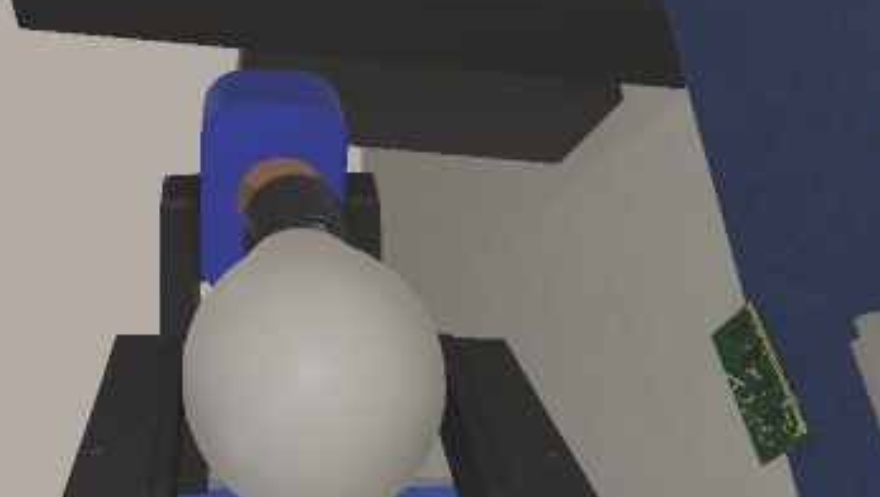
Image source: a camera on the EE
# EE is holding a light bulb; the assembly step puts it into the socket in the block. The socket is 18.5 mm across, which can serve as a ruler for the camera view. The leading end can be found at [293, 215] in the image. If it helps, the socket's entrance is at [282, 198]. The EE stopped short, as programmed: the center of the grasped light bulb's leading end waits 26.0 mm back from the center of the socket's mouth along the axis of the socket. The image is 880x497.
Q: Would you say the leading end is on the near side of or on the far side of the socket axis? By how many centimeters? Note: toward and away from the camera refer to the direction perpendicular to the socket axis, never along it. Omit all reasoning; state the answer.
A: Near side, 1.20 cm
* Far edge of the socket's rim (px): [286, 237]
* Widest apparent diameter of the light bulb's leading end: 92 px
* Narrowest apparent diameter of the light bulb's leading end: 79 px
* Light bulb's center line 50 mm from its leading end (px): [321, 459]
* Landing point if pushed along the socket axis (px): [285, 144]
